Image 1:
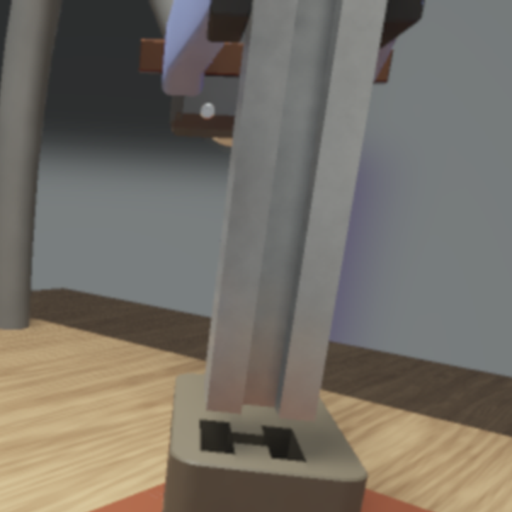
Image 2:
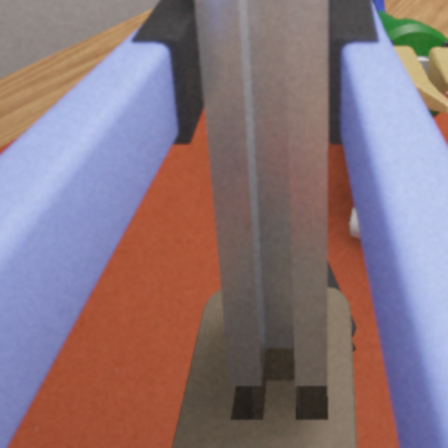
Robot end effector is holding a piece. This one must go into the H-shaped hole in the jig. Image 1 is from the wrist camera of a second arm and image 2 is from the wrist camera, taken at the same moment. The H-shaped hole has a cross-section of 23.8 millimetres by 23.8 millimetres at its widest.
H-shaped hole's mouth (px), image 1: (248, 439)
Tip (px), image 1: (255, 400)
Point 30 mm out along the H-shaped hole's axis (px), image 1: (266, 316)
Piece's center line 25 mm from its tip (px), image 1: (270, 295)
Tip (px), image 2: (282, 329)
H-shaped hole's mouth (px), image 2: (283, 361)
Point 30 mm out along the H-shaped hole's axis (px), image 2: (280, 280)
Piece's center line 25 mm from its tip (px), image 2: (280, 260)
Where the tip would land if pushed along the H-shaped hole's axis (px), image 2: (283, 355)
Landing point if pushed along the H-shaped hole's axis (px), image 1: (249, 440)
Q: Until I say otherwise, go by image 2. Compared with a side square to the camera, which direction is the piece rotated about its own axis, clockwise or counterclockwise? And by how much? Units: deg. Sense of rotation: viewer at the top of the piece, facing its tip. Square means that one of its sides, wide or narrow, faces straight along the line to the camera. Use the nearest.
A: 7° clockwise
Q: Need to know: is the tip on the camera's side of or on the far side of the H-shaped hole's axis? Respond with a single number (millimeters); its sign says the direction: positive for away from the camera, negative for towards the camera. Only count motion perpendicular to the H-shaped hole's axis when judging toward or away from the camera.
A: 1.3
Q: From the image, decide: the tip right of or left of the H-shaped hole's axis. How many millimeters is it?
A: 0.1 mm right
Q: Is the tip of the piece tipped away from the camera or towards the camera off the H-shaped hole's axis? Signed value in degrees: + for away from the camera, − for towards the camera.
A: 0
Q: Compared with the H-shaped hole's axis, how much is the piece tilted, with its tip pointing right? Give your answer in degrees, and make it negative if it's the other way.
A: 0
